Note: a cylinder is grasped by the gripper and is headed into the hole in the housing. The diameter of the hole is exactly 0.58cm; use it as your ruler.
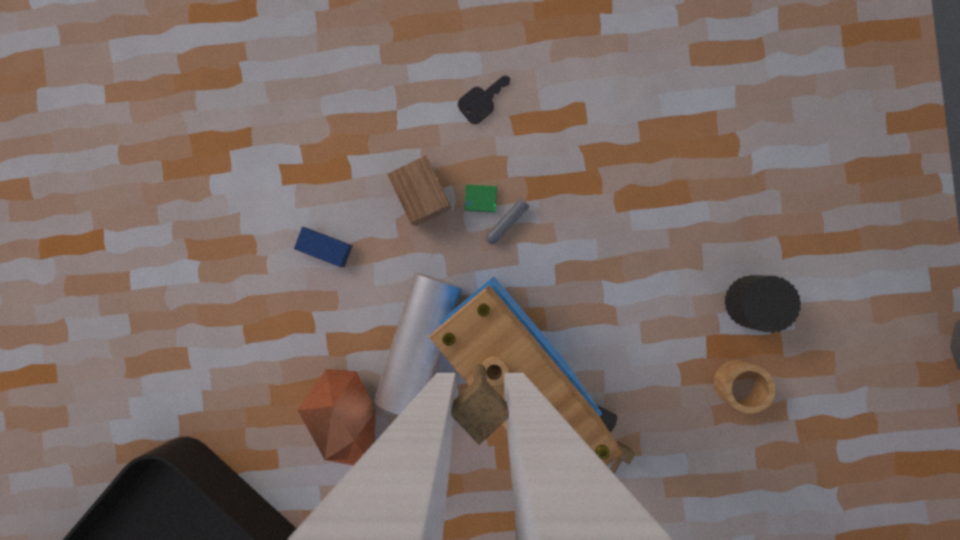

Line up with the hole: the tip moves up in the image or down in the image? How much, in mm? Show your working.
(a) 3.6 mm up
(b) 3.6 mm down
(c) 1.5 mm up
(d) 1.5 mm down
Tip at (480, 370), hole at (494, 372)
Gap along the axis ≈ 3.5 mm
Pushed straight in, it lands at (480, 368)
Its miss has a component of 4.1 px up in the image
Scale that way ≈ 2.76 px/mm
Offset = 4.1 / 2.76 = 1.5 mm
Answer: d

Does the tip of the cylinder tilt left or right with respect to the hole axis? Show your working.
Tip at (480, 370)
30 mm back along its center line: (480, 392)
If it were straight, that would be at (474, 393)
The difference has a component of 5.2 px right
At about 3.47 px/mm, that's 5.2 / 3.47 = 1.5 mm
Its rear end leans asin(1.5 / 30) = 3° that way, so its tip points left
Answer: Left
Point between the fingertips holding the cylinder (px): (480, 386)
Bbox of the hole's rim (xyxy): [486, 364, 502, 380]
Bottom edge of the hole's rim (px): (494, 380)
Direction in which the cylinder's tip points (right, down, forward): [0.00, 0.01, 1.00]
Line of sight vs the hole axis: 13 deg
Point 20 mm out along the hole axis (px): (493, 386)
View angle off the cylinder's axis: 12 deg
